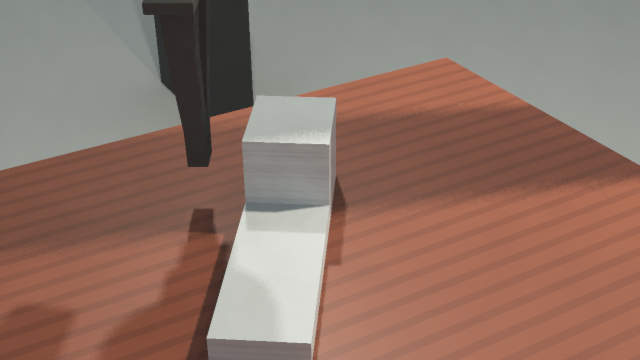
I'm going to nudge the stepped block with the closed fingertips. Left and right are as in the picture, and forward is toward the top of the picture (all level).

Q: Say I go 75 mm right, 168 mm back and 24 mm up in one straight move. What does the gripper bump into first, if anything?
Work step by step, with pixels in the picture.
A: Path of the gripper's tip: (200, 158) to (342, 323)
Height above the table: 27 mm to 50 mm
Nothing is in the way.
Answer: Nothing
